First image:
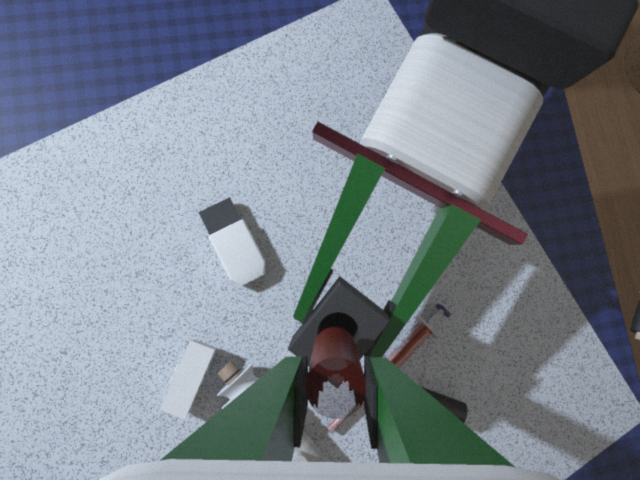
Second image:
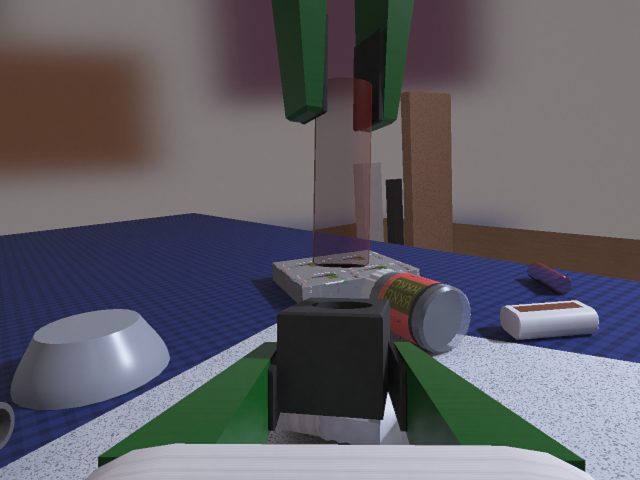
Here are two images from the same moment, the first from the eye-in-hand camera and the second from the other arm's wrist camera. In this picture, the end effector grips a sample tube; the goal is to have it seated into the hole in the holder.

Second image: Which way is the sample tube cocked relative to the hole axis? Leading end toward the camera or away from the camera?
Away

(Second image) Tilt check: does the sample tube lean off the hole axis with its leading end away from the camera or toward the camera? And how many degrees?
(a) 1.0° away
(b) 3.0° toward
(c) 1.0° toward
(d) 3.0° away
d

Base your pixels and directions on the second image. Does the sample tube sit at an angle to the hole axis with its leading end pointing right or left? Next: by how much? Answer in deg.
Left, 0.9°

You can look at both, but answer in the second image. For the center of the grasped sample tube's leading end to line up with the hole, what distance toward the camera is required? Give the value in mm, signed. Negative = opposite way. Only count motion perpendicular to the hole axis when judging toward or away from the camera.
4

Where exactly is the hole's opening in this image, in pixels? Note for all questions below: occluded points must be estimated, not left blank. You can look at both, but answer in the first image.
(338, 333)

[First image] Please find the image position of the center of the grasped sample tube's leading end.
(334, 348)

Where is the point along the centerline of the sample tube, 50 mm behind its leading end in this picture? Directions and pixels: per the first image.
(335, 382)

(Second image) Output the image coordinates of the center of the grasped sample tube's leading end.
(340, 265)

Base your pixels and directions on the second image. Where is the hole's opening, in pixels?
(342, 304)

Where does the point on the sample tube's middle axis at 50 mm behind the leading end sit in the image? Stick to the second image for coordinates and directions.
(343, 104)

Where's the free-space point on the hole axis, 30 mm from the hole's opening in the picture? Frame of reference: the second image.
(342, 205)

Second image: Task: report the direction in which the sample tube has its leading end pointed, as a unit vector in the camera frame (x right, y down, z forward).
[-0.02, 1.00, 0.01]

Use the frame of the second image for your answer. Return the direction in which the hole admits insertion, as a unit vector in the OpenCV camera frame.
[0.00, 1.00, -0.04]

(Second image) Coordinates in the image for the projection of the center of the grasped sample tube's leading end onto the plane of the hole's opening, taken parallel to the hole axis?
(340, 303)

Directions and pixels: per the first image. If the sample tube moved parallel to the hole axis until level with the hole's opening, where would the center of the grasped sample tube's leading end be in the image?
(334, 341)

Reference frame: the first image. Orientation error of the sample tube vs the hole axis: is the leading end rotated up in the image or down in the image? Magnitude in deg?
Down, 3.1°

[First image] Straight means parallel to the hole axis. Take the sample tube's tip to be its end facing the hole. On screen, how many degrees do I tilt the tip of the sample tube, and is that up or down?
3.1°, up
